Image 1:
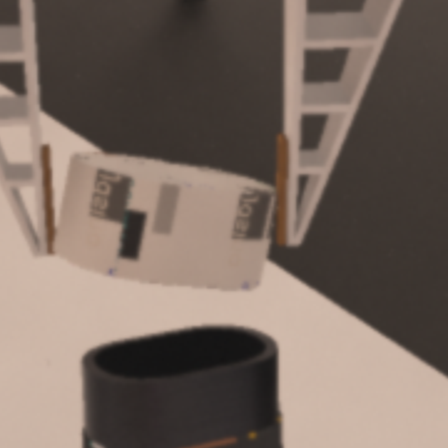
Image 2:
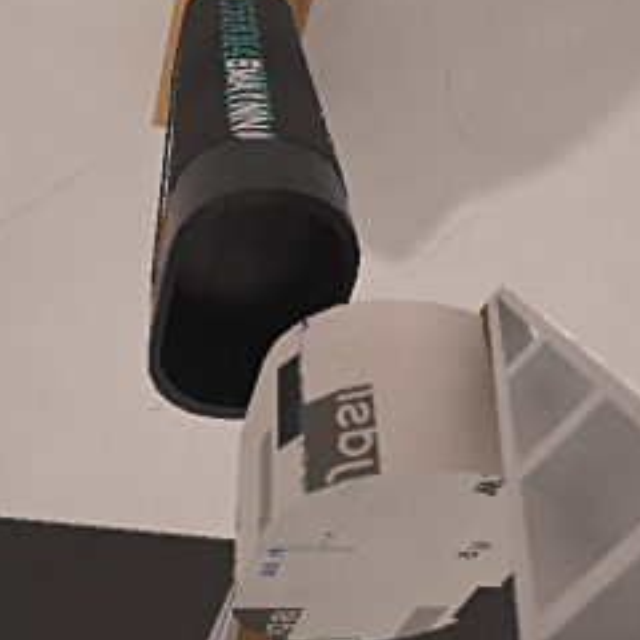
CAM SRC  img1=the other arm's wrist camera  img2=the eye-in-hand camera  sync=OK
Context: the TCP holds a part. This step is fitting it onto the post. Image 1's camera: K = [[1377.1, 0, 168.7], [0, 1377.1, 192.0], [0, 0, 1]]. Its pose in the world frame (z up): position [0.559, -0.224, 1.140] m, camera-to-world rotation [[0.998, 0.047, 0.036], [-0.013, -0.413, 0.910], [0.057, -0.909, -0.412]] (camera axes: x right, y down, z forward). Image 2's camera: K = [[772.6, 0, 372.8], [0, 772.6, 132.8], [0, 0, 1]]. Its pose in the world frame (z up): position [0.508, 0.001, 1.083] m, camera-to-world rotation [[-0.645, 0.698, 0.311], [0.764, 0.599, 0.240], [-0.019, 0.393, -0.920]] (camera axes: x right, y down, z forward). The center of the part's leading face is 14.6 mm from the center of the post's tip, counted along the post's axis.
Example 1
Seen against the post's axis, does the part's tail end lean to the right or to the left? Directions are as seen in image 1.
Right

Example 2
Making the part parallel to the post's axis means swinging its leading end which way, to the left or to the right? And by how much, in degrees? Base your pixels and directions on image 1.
13° right

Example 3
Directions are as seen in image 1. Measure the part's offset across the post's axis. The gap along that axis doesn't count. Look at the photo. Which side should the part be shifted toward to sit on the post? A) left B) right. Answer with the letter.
B

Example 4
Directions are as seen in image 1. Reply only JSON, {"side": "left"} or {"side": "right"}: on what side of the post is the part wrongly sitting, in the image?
{"side": "left"}

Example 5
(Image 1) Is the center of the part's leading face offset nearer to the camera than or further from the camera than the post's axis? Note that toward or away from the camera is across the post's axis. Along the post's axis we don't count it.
Further

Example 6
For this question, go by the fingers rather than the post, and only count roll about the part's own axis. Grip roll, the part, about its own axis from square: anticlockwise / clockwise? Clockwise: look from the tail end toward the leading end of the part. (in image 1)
Anticlockwise

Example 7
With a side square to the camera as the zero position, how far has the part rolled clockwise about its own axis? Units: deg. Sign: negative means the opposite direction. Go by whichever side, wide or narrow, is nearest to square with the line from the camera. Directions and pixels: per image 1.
-29

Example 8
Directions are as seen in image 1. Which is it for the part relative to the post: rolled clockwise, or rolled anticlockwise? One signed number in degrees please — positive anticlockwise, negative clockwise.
+2

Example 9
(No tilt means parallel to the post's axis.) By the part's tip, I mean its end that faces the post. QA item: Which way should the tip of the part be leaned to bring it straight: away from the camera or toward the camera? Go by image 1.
The tip should be leaned 5° away from the camera.

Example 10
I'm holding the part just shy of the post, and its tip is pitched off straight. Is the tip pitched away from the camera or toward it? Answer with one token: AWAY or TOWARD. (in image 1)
TOWARD
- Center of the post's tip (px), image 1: x=180, y=352
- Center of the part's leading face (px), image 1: x=157, y=266
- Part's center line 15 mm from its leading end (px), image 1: x=170, y=201
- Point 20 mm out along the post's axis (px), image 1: x=177, y=262
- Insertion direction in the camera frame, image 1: [0.04, 0.97, 0.23]
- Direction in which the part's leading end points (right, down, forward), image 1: [-0.20, 0.97, 0.14]
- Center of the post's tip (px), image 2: x=253, y=312
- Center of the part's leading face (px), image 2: x=368, y=406
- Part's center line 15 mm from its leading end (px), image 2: x=379, y=515
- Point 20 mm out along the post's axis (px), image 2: x=261, y=414
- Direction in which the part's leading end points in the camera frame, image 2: [-0.09, -0.64, 0.76]
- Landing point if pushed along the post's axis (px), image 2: x=351, y=336
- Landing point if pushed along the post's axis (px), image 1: x=159, y=329

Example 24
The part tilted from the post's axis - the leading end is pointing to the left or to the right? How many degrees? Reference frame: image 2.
6° right

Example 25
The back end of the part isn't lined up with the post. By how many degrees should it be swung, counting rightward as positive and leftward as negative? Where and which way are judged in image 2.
+6°

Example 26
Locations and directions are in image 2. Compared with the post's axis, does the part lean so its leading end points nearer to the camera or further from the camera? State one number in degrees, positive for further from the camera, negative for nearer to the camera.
-13

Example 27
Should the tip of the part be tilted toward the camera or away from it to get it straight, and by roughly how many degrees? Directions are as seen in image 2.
Away from the camera, 13°
